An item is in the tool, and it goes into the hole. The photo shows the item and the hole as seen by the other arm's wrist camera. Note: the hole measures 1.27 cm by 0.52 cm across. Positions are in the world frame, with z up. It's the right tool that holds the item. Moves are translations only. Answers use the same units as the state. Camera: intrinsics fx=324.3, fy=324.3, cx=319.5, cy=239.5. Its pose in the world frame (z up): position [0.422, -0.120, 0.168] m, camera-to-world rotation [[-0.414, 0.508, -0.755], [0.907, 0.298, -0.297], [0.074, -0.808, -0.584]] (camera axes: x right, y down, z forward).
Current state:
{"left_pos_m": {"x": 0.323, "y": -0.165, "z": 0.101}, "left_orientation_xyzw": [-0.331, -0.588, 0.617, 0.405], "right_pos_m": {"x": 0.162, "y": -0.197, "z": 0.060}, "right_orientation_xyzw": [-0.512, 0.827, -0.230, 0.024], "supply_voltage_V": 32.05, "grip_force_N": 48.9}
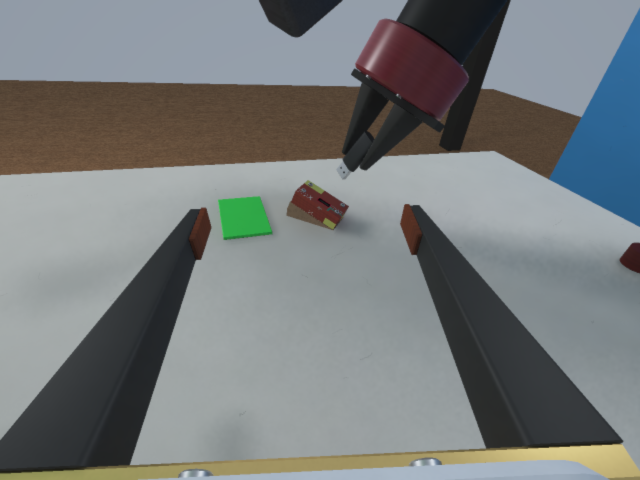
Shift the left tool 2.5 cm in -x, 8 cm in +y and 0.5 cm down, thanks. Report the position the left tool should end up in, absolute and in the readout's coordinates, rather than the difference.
{"x": 0.298, "y": -0.085, "z": 0.096}
